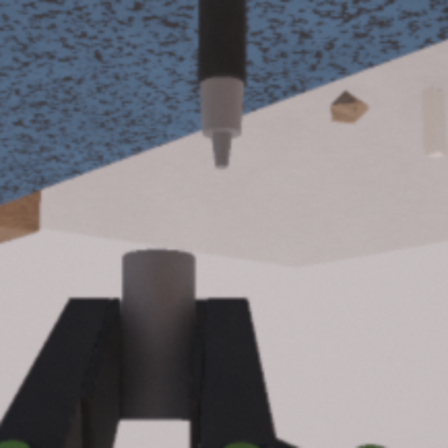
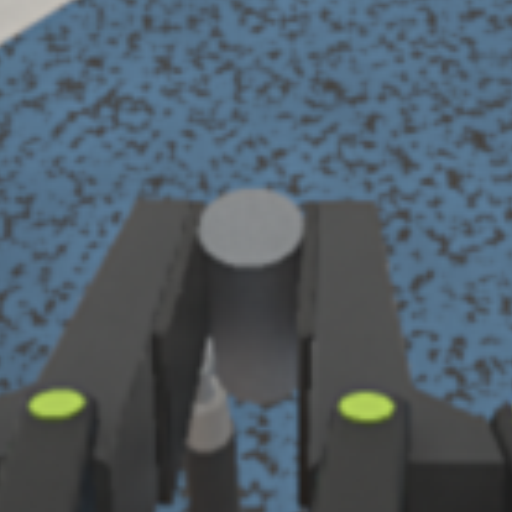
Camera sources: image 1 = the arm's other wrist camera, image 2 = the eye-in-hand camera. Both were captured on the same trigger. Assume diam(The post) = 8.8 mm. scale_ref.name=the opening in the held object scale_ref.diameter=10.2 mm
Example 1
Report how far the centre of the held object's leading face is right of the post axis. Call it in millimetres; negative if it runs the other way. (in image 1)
-11.8
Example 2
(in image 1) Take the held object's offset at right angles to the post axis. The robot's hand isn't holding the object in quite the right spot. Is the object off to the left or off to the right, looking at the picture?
It's off to the left.
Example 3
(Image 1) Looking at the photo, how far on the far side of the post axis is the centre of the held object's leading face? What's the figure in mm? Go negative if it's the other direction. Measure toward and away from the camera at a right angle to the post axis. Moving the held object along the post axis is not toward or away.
-14.4
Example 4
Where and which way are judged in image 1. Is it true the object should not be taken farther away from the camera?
No
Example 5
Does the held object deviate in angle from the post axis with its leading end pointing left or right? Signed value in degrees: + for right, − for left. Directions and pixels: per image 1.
-0.3
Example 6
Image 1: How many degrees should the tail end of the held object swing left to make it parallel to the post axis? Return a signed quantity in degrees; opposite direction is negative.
0.3
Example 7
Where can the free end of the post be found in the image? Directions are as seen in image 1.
[221, 167]
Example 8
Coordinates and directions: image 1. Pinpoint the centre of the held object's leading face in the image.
[158, 255]
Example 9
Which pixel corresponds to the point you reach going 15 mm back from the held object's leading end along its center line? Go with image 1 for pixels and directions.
[158, 337]
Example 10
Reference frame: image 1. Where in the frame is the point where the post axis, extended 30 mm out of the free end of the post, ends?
[221, 316]
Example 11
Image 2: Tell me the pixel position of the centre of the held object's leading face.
[260, 366]
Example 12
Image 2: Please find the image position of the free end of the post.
[199, 368]
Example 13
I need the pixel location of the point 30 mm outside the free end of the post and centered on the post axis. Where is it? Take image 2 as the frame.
[185, 245]
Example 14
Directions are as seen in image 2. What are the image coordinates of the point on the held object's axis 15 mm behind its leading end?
[256, 299]
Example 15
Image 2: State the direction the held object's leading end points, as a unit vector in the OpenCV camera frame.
[0.02, 0.72, 0.69]
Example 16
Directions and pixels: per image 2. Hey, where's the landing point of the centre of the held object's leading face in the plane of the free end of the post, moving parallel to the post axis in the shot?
[265, 446]
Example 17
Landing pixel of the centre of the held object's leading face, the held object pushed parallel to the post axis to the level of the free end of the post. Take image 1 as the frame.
[160, 146]
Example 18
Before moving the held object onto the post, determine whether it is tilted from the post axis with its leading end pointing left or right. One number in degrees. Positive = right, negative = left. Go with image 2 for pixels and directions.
0.3
